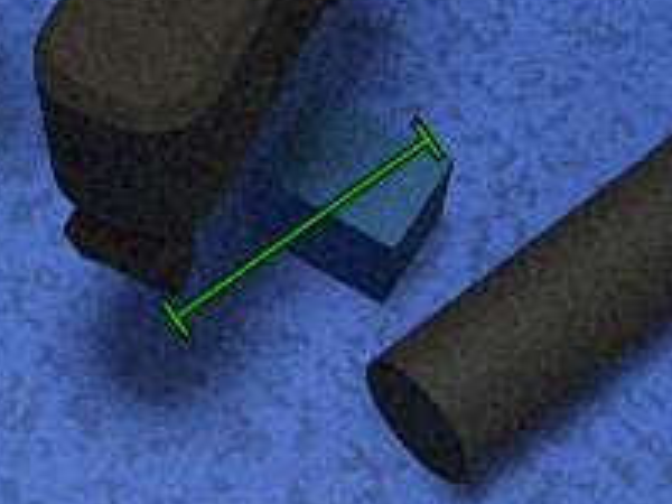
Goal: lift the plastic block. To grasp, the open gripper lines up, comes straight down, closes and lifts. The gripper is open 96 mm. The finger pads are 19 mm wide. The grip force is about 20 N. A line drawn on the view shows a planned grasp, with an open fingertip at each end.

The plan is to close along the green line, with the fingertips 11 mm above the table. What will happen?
It's held firmly, and lifts cleanly.
